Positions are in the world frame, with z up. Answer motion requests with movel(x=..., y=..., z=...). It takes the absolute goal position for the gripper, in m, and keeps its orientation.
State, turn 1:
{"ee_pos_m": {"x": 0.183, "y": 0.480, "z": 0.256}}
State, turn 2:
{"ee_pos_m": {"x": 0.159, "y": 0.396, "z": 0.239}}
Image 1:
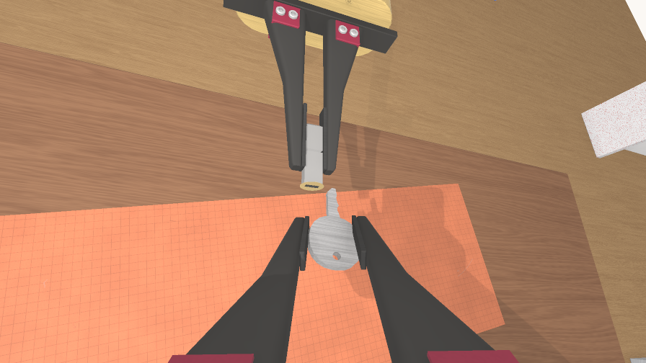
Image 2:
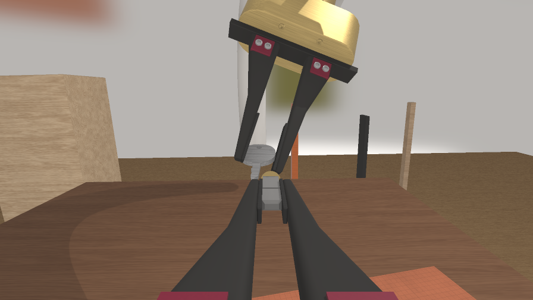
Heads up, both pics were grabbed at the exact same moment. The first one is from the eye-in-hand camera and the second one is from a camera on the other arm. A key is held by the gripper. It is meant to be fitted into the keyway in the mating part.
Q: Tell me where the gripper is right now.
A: {"x": 0.159, "y": 0.396, "z": 0.239}
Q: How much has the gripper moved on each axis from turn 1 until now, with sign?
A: {"x": -0.024, "y": -0.084, "z": -0.017}
